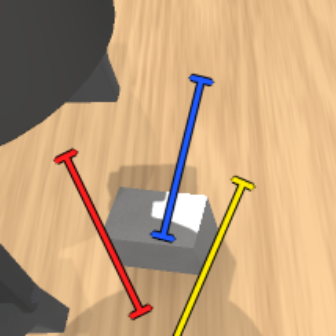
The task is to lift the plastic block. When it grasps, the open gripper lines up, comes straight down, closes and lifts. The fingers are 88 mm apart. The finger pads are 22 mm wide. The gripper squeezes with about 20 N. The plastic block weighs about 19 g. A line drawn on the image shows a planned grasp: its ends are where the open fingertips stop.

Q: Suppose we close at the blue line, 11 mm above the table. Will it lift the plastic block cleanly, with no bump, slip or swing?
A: No
